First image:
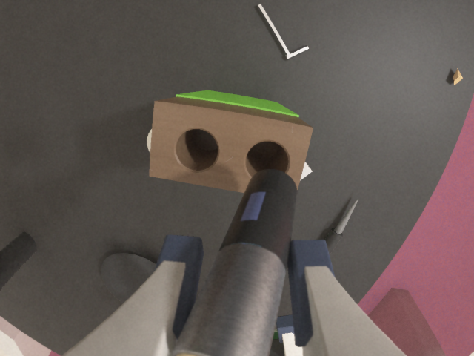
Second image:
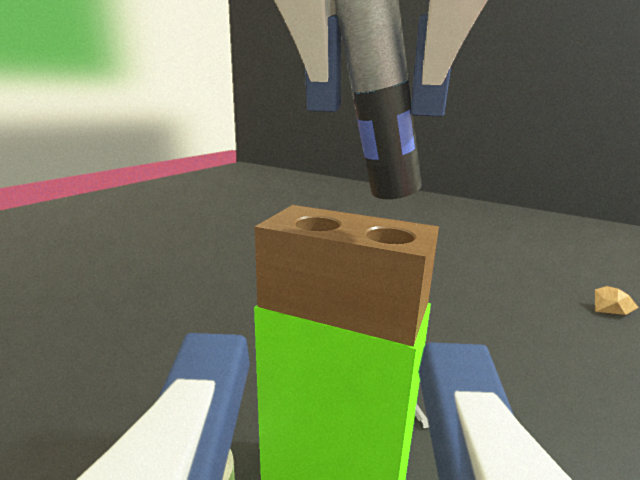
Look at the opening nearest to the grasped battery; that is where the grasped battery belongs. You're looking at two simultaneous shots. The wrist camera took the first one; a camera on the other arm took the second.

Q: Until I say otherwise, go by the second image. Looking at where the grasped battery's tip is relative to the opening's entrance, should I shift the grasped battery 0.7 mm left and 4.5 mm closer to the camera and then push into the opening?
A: No. That move goes the wrong way. Tilt the grasped battery's back end 13.3 degrees right and 9.9 degrees farther from the camera, pivoting on its tip. Move the grasped battery 0.7 mm left and 4.5 mm farther from the camera. Then slide it straight in.
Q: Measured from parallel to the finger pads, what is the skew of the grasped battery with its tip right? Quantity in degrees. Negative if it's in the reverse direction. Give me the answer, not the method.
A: 12.7
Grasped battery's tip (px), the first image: (272, 190)
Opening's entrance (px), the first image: (267, 162)
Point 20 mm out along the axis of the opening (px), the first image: (271, 179)
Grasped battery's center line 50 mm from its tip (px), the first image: (236, 311)
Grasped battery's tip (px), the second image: (396, 189)
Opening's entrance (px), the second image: (390, 234)
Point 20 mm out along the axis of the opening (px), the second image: (394, 184)
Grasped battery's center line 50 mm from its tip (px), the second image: (372, 41)
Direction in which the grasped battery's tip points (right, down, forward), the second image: [0.23, 0.86, 0.46]
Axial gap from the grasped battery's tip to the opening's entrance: 19.5 mm
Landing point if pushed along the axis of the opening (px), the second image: (391, 238)
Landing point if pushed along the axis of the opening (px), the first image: (268, 172)
